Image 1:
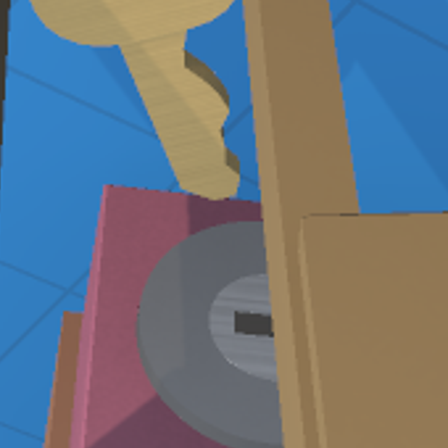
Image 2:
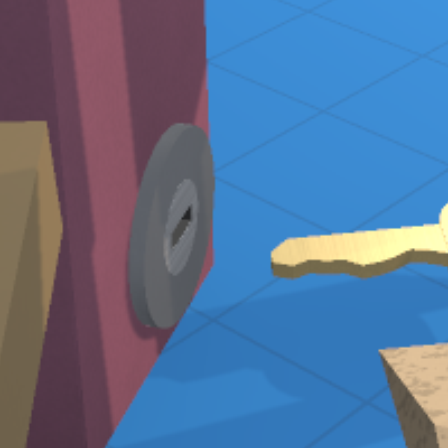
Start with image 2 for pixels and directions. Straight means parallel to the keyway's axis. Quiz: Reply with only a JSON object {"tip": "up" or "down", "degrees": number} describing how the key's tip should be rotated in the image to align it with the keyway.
{"tip": "up", "degrees": 15}
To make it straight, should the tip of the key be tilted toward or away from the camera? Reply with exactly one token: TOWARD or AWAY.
AWAY
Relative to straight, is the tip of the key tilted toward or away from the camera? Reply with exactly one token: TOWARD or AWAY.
TOWARD
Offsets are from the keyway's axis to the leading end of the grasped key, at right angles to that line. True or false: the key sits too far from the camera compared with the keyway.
True
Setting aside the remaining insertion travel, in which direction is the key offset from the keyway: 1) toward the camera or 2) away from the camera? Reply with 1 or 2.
2
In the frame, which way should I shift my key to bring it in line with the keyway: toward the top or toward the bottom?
top
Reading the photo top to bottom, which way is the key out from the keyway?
Toward the bottom
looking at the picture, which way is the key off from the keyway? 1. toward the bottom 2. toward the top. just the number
1
